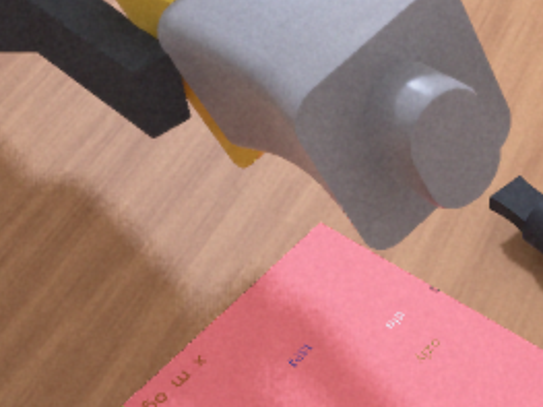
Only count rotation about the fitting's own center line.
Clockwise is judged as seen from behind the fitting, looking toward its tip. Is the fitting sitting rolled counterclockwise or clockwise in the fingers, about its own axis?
clockwise
